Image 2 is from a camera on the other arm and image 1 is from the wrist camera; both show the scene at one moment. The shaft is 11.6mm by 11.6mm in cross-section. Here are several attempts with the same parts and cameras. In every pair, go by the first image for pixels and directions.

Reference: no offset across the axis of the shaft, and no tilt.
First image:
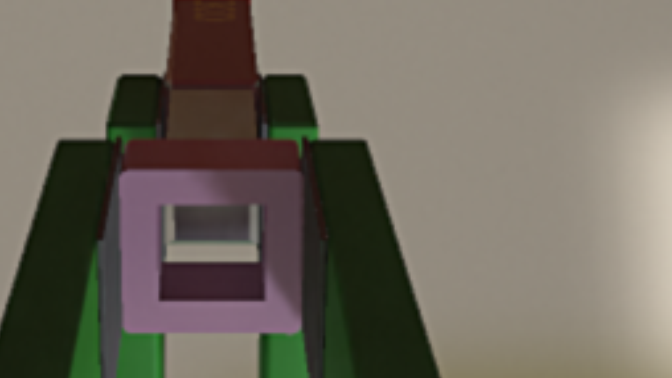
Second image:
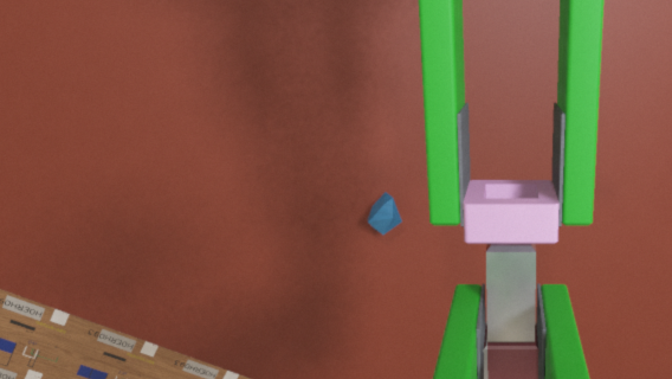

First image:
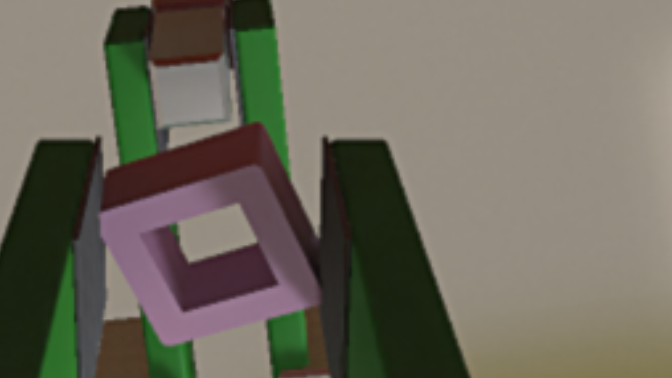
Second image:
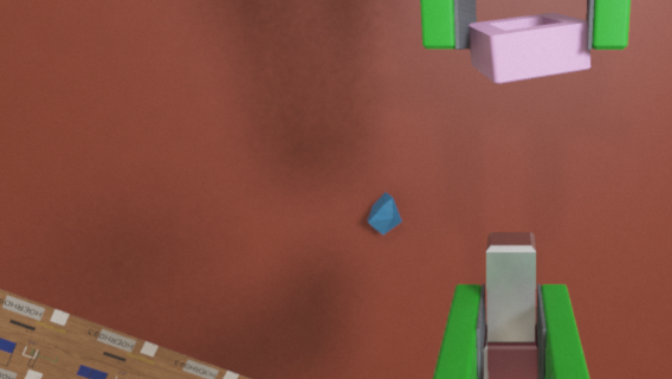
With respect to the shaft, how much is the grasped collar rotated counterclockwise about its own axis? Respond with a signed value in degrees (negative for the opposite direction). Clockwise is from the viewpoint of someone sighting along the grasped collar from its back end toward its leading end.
17
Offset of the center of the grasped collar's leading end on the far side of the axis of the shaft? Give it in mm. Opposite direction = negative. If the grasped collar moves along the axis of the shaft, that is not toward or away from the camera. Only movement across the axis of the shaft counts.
0
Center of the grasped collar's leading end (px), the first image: (215, 211)
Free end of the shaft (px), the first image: (190, 93)
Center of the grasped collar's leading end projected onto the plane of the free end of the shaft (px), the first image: (214, 91)
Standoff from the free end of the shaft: 39 mm

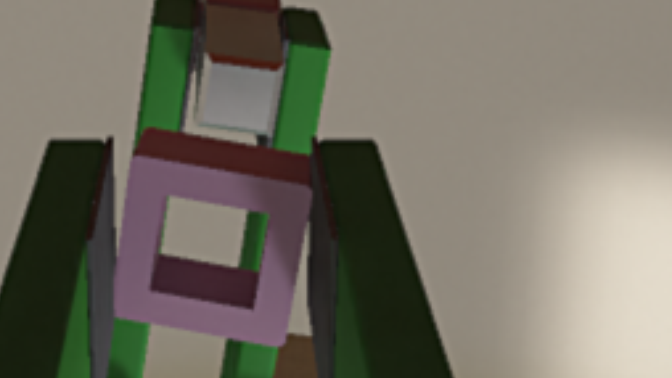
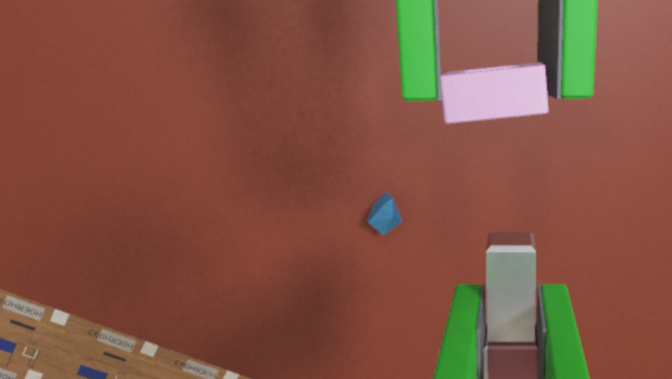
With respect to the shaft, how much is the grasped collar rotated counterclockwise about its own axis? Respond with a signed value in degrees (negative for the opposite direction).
0
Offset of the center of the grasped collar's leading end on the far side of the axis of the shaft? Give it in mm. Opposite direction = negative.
3
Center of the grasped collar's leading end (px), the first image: (216, 217)
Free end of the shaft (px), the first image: (239, 97)
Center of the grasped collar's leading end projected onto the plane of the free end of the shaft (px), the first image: (215, 119)
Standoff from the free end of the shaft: 30 mm
